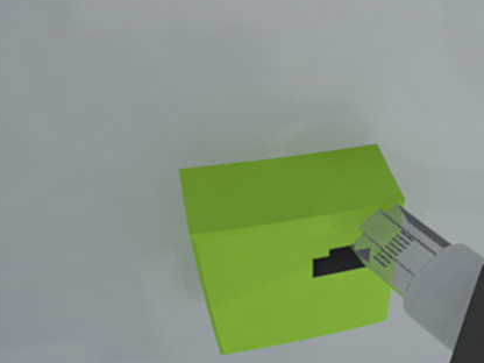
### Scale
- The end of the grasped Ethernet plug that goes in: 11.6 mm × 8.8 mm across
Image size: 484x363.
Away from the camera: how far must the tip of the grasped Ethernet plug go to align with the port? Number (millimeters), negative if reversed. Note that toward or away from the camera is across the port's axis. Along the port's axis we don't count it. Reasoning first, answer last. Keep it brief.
Tip at (379, 233), port at (341, 263)
Gap along the axis ≈ 4.0 mm
Pushed straight in, it lands at (371, 216)
Its miss has a component of 32.9 px nearer to the camera
Scale that way ≈ 2.94 px/mm
Offset = 32.9 / 2.94 = 11.2 mm
Answer: 11.2
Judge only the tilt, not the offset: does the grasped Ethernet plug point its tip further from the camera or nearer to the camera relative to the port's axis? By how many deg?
Further, 7 degrees
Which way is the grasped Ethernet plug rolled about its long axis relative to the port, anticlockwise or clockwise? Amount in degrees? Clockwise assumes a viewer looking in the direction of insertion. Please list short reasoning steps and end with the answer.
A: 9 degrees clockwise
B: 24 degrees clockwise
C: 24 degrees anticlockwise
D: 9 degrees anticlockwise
Across its tip, its midline runs from (356, 254) to (401, 212)
Matched to the port, that would run from (353, 246) to (403, 220)
So it's rolled about 24° anticlockwise
Answer: C
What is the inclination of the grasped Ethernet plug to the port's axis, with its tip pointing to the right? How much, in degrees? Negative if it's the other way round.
-20
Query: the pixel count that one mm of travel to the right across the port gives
5.0
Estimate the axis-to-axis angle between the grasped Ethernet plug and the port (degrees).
21 degrees
